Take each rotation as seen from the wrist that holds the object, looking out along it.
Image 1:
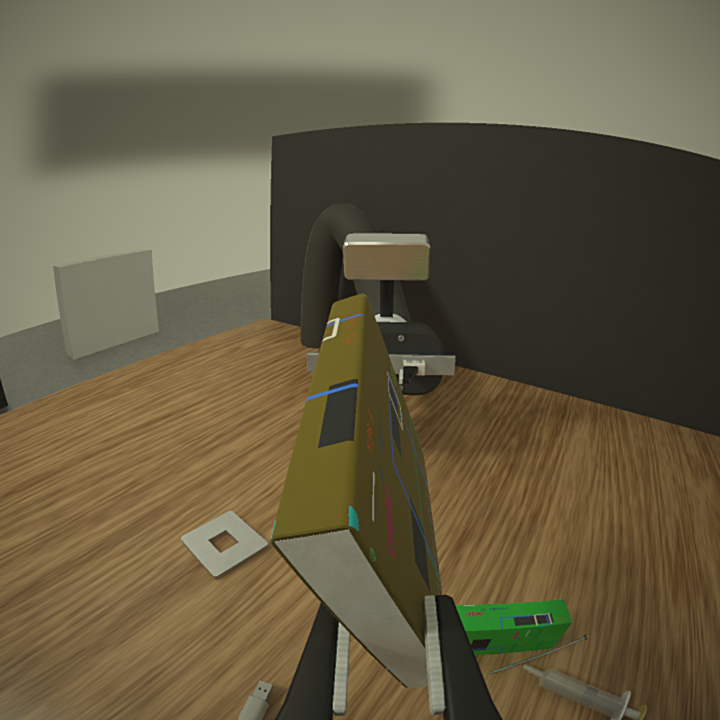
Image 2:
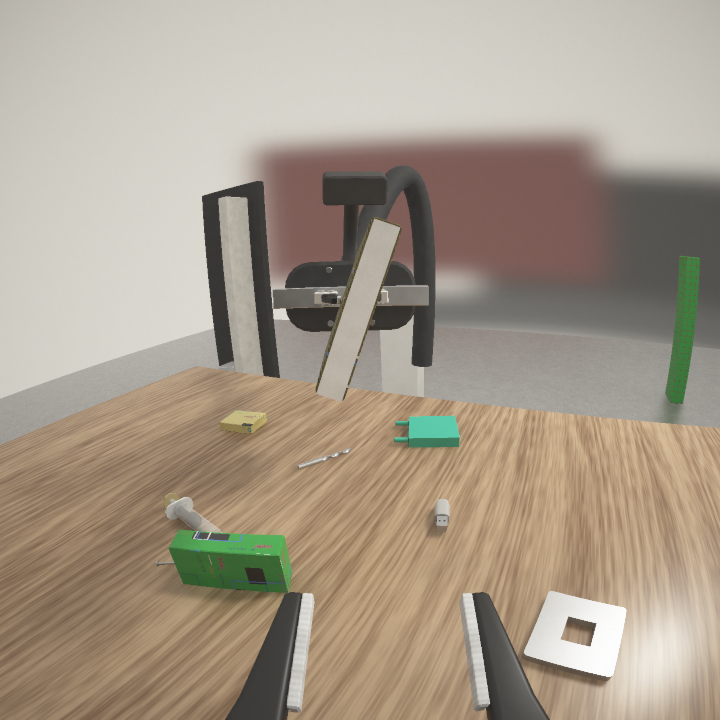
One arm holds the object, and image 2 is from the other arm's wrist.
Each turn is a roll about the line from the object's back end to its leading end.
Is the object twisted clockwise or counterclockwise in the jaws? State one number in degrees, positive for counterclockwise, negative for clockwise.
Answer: 20
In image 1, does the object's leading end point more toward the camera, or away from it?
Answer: Away
